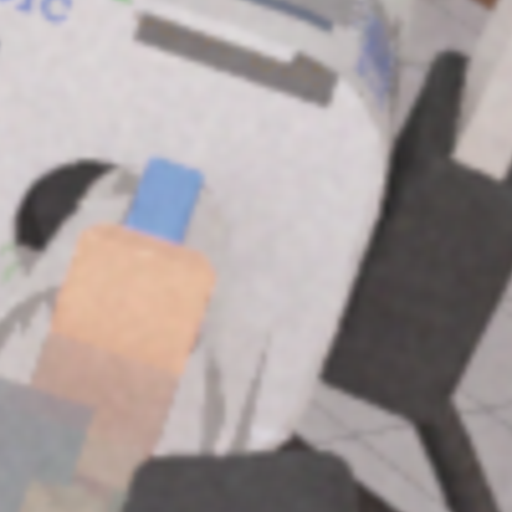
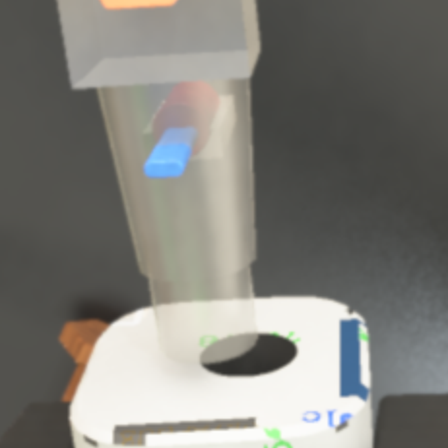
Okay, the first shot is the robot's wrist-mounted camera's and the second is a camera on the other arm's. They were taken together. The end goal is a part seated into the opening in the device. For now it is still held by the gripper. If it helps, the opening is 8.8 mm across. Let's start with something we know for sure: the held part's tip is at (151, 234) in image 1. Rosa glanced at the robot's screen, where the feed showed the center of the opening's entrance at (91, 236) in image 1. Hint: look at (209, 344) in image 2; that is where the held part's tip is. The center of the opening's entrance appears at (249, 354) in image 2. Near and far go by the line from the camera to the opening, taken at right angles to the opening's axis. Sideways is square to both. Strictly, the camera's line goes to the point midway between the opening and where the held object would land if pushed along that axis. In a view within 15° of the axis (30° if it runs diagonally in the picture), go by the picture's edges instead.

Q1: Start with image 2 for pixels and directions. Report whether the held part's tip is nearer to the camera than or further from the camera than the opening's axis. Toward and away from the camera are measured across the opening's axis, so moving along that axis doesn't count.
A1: nearer
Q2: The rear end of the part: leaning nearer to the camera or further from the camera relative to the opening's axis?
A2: further
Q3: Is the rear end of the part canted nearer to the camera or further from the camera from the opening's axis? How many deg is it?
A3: 3 degrees further
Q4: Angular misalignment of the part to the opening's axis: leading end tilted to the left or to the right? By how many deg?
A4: 1 degree right
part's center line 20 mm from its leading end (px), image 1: (107, 369)
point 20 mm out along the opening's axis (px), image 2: (228, 139)
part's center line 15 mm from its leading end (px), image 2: (187, 178)
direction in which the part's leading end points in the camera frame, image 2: [0.04, 0.93, 0.38]
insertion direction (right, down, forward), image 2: [0.01, 0.90, 0.43]
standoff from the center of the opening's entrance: 2 mm
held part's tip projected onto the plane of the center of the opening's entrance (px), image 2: (211, 365)
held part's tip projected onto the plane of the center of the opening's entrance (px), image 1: (155, 224)
